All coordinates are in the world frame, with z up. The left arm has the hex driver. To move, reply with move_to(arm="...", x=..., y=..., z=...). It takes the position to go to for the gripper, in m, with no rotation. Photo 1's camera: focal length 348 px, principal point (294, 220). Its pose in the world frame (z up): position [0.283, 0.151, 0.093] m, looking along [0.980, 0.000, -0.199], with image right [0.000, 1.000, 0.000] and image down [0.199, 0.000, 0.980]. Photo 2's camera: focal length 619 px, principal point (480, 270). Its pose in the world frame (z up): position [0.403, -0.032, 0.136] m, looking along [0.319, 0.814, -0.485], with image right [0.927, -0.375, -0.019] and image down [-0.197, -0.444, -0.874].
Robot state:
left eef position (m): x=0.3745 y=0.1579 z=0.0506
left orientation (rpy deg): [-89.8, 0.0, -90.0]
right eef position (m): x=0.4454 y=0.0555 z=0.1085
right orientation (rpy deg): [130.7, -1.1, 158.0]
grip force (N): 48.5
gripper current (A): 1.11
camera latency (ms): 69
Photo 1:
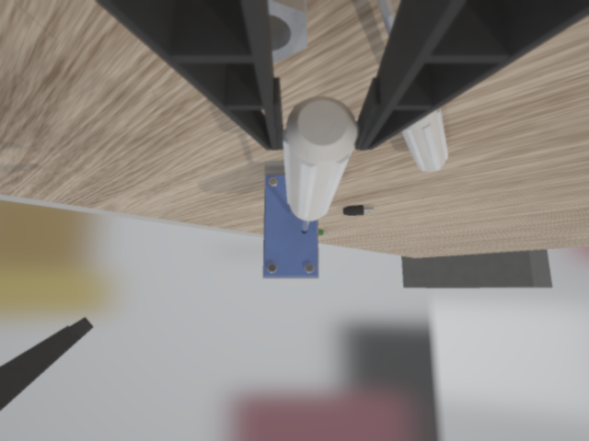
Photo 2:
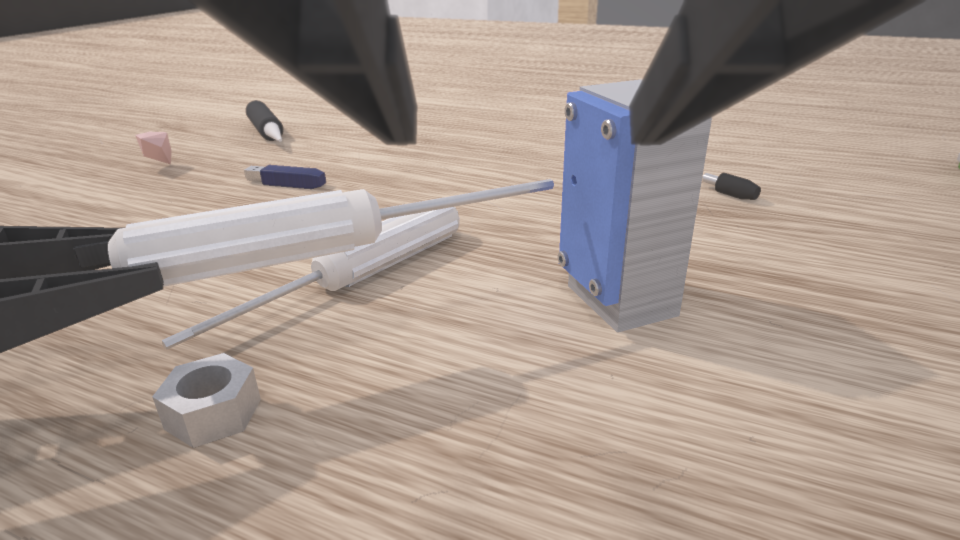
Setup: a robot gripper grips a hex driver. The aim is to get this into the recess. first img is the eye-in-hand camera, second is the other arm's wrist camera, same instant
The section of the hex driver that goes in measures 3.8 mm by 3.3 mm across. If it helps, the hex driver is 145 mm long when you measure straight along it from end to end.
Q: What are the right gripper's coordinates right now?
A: x=0.4454 y=0.0555 z=0.1085

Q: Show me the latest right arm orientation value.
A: [130.7, -1.1, 158.0]

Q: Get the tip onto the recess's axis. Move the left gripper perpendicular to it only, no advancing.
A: move_to(arm="left", x=0.3745, y=0.1578, z=0.0505)
